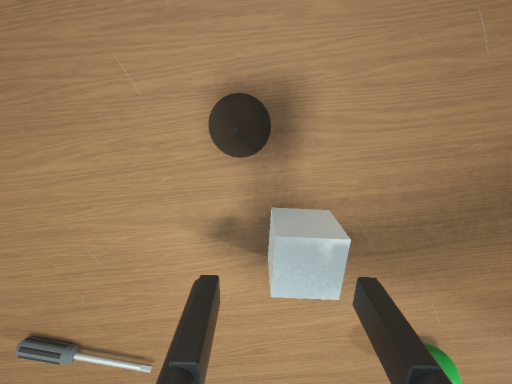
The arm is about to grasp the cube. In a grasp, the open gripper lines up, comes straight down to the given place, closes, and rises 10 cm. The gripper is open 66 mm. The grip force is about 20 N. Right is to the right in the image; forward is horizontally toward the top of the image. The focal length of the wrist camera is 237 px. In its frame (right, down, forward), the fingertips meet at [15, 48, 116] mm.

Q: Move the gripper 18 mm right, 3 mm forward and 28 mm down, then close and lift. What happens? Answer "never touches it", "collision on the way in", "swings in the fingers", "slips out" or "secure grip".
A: never touches it

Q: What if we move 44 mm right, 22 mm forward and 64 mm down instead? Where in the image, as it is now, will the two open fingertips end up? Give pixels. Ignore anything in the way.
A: [292, 201] and [385, 203]

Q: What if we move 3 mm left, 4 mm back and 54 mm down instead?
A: [227, 240] and [319, 242]
